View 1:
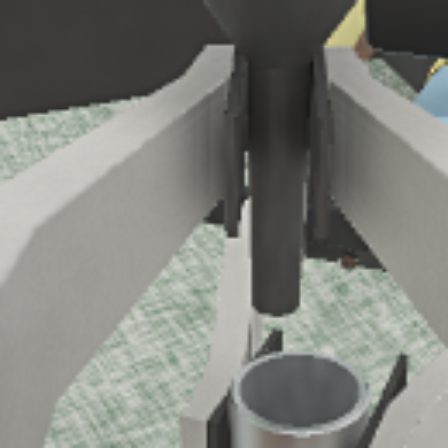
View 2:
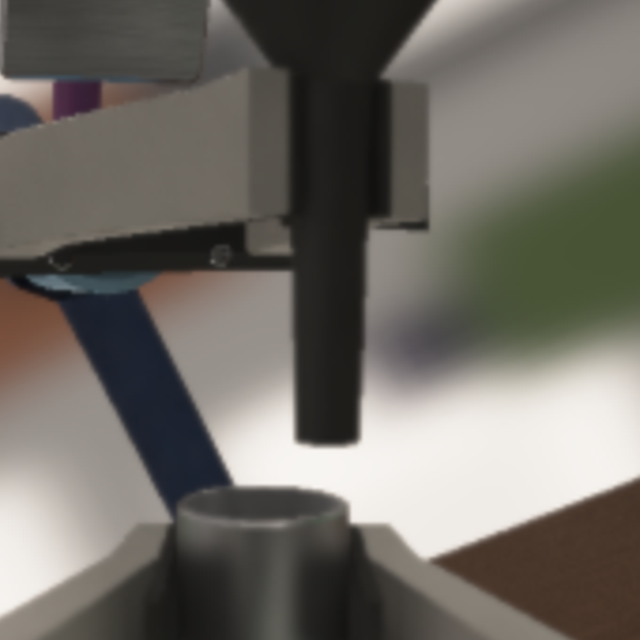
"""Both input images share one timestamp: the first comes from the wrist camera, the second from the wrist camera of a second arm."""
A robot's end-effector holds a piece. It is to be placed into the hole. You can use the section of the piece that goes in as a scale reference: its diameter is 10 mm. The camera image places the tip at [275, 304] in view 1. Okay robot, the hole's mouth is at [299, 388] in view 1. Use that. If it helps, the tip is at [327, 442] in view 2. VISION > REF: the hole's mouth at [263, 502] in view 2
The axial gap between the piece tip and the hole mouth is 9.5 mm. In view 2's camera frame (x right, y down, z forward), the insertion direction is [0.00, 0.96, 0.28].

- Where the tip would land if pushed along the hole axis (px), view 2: [326, 518]
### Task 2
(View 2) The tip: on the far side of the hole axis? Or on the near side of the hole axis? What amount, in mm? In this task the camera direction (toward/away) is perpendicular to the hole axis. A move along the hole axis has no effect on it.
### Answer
Near side, 8.9 mm
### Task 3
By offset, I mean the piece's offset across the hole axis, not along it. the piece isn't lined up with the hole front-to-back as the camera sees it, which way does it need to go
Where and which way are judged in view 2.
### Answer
back, away from the camera
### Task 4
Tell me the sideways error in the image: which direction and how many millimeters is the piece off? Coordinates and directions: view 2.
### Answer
Right, 8.0 mm
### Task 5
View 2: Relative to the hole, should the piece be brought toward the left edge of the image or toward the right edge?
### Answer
It should be brought toward the left edge.
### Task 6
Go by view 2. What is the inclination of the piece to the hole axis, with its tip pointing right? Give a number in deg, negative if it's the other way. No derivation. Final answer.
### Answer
0
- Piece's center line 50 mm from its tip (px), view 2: [329, 31]
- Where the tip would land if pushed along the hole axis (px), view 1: [274, 350]
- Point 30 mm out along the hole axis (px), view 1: [304, 226]
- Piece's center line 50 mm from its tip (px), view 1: [279, 13]
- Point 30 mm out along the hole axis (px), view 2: [263, 272]
